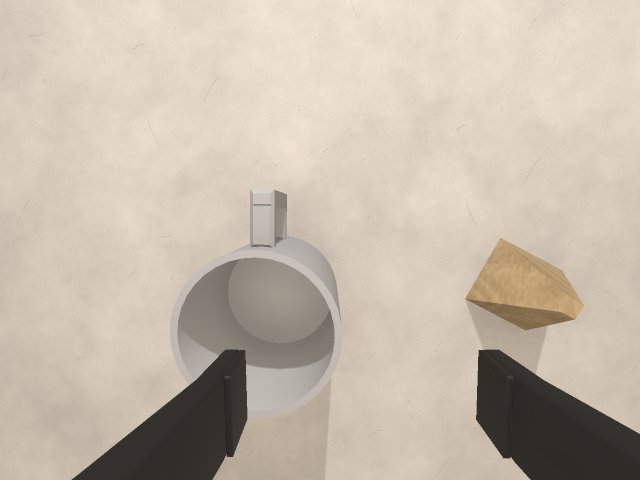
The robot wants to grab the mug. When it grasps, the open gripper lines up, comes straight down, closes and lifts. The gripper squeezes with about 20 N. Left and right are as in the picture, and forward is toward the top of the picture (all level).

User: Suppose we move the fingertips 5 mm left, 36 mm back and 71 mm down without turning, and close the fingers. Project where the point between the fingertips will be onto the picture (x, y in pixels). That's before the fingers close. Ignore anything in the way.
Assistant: (337, 378)

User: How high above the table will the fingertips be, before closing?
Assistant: 60 mm

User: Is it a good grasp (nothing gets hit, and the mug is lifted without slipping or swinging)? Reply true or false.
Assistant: false
